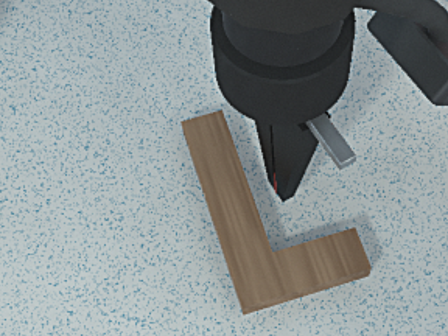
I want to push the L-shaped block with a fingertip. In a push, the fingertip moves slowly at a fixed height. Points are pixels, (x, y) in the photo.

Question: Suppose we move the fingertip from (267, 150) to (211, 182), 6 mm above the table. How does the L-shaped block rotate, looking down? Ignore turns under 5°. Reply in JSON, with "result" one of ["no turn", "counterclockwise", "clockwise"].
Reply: {"result": "counterclockwise"}
